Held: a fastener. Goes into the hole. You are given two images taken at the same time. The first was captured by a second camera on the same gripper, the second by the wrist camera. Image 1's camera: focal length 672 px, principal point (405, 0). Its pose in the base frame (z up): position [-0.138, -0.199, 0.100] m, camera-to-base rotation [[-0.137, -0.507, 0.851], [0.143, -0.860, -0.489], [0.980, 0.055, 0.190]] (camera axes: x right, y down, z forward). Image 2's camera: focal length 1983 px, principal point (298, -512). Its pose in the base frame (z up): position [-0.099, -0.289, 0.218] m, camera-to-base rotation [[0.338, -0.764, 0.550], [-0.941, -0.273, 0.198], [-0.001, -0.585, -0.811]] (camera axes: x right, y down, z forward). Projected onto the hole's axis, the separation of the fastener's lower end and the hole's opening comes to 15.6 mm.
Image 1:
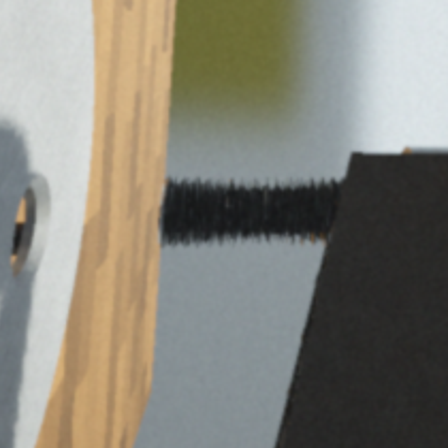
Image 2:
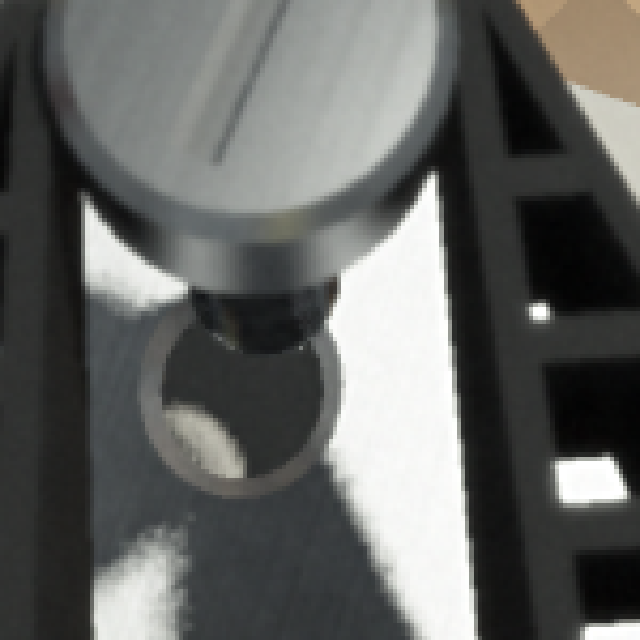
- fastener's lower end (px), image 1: (163, 211)
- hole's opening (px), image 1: (32, 230)
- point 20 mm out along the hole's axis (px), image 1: (192, 228)
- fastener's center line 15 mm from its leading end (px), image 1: (272, 211)
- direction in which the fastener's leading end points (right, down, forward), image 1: [-0.98, -0.05, -0.19]
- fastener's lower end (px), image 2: (264, 277)
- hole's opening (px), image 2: (241, 383)
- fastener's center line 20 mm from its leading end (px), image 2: (259, 182)
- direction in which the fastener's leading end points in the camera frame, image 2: [0.00, 0.58, 0.81]
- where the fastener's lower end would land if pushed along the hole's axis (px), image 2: (268, 335)
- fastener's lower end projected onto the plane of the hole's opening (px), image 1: (42, 212)
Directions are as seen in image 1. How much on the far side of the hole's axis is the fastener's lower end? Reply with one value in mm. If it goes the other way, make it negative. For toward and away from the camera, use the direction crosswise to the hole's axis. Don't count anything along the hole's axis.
2.8
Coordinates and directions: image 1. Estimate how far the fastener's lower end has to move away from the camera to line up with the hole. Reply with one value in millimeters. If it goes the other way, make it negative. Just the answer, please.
-2.8
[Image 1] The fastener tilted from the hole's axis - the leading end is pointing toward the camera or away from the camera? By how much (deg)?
0°
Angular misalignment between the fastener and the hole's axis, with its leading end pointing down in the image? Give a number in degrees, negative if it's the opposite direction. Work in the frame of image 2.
0
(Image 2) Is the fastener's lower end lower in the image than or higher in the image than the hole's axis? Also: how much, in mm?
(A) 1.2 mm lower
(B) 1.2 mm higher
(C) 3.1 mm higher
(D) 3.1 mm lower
C
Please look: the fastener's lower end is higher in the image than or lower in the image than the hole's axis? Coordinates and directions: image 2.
higher
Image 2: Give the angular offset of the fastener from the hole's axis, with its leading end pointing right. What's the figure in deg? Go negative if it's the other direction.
0
